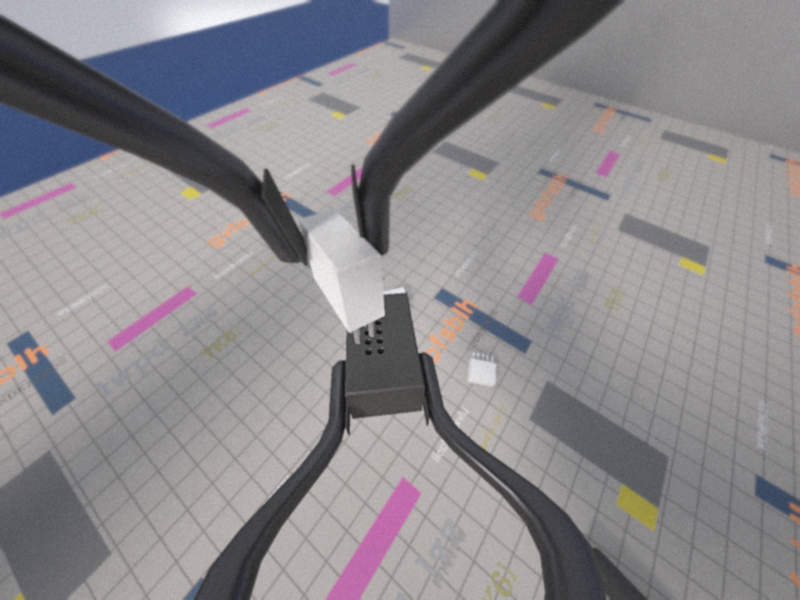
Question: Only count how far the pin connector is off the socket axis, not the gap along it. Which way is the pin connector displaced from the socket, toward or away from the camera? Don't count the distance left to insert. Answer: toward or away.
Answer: toward
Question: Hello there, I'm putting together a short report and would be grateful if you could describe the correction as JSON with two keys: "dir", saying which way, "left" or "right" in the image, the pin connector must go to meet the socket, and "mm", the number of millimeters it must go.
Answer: {"dir": "right", "mm": 5.2}
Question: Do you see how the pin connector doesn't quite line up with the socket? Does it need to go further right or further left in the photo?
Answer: It needs to go further right.
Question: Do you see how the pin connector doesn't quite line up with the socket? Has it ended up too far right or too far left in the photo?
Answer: It's ended up too far left.
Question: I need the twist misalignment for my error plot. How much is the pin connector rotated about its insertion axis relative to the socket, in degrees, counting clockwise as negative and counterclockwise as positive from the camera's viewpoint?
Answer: 26°
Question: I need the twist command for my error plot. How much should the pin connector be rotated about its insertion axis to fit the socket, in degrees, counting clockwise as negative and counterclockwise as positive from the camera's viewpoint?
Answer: -26°
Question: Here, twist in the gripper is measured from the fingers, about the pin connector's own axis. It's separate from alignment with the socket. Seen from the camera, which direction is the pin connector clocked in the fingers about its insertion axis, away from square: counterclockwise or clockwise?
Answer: counterclockwise
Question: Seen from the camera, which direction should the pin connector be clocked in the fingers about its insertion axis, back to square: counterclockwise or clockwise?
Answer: clockwise
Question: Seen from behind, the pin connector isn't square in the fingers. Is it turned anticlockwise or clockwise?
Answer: anticlockwise
